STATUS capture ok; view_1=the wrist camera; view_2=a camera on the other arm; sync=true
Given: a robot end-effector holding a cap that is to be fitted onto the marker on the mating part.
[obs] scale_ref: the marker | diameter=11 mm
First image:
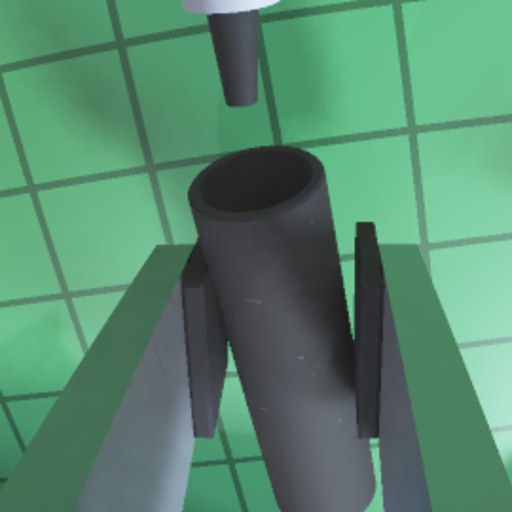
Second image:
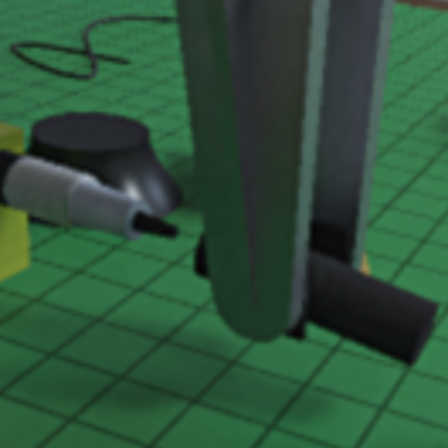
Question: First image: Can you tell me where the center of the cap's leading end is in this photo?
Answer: (255, 179)

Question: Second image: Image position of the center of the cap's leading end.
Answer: (209, 244)

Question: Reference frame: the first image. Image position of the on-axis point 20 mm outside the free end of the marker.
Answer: (259, 269)

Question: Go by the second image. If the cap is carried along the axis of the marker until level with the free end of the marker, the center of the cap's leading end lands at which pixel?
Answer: (176, 234)

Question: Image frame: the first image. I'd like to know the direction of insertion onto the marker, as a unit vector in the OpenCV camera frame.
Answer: [-0.06, -0.86, -0.51]

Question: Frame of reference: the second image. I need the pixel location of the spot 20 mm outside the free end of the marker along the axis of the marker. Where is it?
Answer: (248, 256)

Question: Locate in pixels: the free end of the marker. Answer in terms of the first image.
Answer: (241, 102)

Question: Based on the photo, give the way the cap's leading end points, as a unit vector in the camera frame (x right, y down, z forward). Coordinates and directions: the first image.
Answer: [-0.14, -0.77, -0.62]

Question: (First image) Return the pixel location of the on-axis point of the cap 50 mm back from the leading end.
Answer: (321, 471)

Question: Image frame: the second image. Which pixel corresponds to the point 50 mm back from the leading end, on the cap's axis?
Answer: (408, 328)

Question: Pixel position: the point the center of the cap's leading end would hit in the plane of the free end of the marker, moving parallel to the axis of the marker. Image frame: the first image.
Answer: (247, 100)

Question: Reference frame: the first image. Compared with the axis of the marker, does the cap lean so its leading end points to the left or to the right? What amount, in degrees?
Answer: left, 6°

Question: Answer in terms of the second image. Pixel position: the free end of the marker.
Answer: (175, 233)

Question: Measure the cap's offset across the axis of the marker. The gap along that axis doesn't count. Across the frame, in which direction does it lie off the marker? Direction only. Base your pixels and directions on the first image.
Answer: right

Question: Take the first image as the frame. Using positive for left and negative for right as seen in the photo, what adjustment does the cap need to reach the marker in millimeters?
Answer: +1 mm

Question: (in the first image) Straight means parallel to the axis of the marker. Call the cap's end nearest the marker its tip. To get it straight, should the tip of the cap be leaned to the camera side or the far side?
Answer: Lean it 7° to the far side.
